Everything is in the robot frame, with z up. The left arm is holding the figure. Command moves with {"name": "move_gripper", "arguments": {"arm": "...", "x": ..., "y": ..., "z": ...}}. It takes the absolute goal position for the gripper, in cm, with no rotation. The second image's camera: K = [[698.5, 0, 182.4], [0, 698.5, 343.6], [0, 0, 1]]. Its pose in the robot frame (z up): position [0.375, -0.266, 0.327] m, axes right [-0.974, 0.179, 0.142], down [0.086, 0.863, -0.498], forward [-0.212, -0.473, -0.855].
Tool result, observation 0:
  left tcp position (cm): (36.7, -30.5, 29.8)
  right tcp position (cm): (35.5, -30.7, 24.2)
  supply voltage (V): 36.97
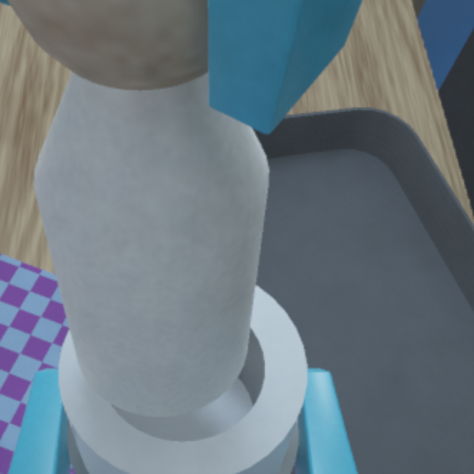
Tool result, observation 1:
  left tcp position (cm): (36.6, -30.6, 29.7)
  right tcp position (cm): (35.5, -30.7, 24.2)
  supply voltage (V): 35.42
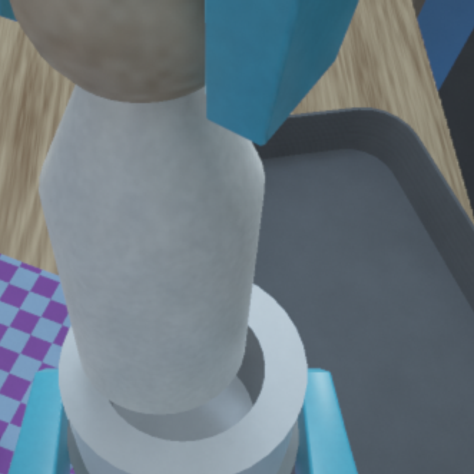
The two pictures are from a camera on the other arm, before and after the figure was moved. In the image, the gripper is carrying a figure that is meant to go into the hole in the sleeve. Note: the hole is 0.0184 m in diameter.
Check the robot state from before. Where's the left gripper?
(36.6, -30.6, 29.7)

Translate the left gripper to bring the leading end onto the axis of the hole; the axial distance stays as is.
{"name": "move_gripper", "arguments": {"arm": "left", "x": 36.4, "y": -30.4, "z": 29.7}}

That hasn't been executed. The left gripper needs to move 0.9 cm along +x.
{"name": "move_gripper", "arguments": {"arm": "left", "x": 37.5, "y": -30.6, "z": 29.7}}

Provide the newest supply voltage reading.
35.42 V
